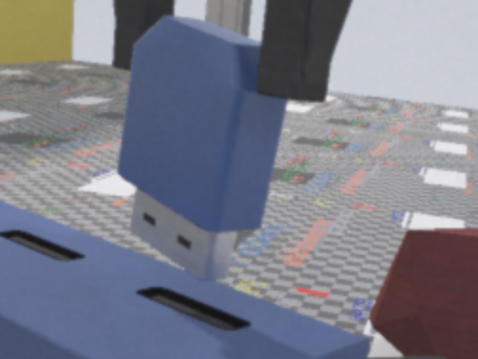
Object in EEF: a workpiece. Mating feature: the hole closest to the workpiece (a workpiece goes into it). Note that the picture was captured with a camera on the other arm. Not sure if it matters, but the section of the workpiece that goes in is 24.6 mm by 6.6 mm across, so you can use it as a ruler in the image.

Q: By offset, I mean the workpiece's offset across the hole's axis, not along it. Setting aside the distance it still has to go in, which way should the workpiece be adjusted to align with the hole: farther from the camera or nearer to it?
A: Nearer
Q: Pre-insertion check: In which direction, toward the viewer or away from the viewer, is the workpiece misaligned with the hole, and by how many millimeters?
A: Away from the viewer, 6.2 mm
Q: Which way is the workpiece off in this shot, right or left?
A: It's off to the left.
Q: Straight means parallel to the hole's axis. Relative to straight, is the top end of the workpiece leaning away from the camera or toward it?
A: It leans 6 degrees toward the camera.
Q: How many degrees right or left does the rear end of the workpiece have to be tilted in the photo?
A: 5° left.
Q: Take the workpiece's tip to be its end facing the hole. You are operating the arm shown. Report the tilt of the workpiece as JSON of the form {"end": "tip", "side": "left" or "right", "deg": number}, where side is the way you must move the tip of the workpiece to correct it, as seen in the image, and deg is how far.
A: {"end": "tip", "side": "right", "deg": 5}
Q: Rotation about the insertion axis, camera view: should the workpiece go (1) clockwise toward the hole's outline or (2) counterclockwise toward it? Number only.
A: 2
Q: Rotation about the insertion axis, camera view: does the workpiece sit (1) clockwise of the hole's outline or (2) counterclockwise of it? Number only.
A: 1
